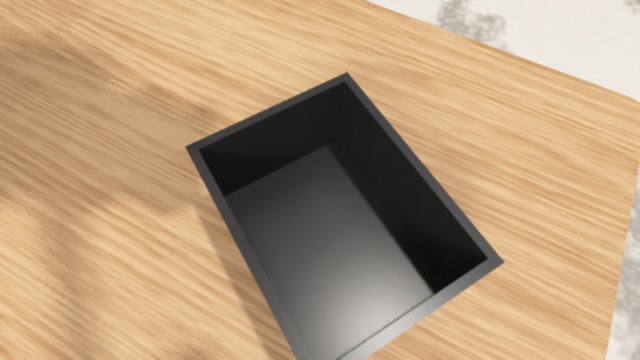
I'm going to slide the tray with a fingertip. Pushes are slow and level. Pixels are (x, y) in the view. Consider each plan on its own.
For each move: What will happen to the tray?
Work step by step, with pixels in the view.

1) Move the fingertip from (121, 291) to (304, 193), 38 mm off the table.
Center of mass: (330, 228)
Looking along the push, its line passes 14 mm left of the center of mass.
Pushing on the left turns it clockwise.
Answer: It slides, and turns clockwise by about 25° (seen from above).

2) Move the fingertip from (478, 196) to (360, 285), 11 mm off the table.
Center of mass: (330, 228)
Looking along the push, its line passes 26 mm left of the center of mass.
Pushing on the left turns it clockwise.
Answer: It slides, and turns clockwise by about 20° (seen from above).

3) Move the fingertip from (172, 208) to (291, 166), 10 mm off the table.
Center of mass: (330, 228)
Looking along the push, its line passes 41 mm left of the center of mass.
Pushing on the left turns it clockwise.
Answer: It slides, and turns clockwise by about 40° (seen from above).
